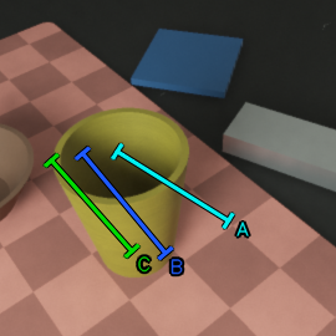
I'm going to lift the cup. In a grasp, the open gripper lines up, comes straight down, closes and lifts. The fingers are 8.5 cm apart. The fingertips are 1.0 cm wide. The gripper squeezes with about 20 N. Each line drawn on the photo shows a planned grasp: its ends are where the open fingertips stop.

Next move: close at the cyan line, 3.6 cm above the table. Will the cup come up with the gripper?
No
